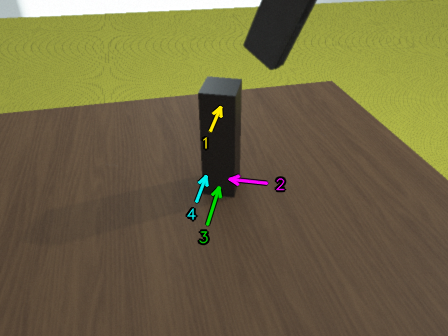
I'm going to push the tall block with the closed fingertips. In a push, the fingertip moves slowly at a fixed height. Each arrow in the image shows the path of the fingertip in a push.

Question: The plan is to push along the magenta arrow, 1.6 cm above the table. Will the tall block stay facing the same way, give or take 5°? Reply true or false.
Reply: false
